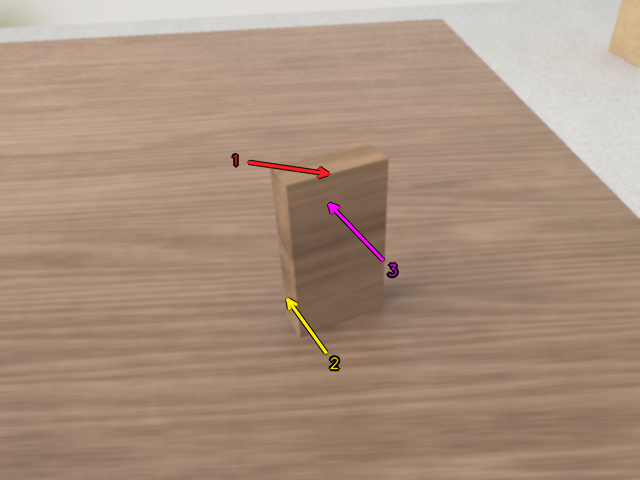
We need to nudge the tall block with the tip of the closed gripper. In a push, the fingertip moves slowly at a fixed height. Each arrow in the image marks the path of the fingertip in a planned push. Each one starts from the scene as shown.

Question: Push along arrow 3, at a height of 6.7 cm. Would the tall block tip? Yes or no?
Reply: Yes

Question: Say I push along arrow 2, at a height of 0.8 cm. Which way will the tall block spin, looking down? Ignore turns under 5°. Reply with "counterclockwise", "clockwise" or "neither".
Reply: clockwise
